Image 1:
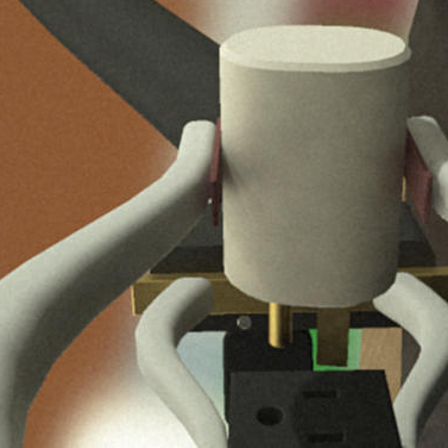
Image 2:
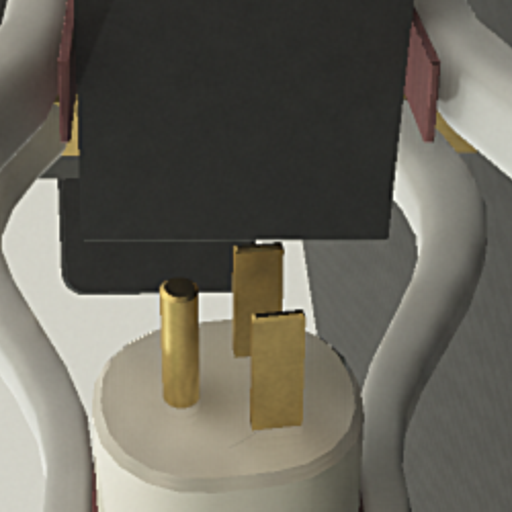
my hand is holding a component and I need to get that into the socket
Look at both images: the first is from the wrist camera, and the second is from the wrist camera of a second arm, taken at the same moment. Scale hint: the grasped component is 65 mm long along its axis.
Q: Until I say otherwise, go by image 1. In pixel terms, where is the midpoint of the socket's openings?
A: (298, 414)
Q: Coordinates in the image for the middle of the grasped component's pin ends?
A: (308, 344)
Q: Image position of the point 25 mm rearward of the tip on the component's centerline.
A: (310, 238)
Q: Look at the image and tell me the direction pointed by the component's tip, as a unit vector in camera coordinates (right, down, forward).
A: [0.01, 0.94, 0.35]
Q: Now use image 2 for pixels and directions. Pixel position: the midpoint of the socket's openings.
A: (205, 167)
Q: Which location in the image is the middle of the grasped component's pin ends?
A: (226, 282)
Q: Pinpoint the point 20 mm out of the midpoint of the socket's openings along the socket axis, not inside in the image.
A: (202, 291)
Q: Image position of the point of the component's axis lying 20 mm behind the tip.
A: (226, 404)
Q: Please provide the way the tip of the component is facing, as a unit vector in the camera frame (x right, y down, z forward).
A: [-0.03, -0.89, -0.46]
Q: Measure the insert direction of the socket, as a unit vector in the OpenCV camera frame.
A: [0.00, -0.88, -0.48]
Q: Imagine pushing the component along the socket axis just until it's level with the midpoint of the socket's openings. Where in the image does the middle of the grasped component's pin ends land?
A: (229, 206)
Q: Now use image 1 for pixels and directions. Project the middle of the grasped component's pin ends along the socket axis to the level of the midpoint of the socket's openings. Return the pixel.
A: (308, 389)
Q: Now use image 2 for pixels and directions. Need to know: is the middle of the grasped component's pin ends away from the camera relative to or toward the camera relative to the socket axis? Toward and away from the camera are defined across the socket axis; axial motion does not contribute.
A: toward
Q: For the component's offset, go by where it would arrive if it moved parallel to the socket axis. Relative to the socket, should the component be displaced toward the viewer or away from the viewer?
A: Away from the viewer
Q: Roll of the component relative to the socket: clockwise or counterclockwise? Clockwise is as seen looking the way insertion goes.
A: clockwise
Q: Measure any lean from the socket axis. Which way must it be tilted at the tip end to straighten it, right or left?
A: right
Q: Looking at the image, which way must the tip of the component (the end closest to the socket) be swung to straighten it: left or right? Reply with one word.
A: right
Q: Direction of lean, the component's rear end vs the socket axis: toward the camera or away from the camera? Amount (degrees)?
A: 1.3 degrees toward
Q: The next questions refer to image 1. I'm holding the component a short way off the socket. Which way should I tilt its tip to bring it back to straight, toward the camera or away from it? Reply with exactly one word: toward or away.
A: away
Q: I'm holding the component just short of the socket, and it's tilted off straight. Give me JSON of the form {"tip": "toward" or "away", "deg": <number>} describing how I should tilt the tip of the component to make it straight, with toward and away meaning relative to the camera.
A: {"tip": "away", "deg": 1.5}
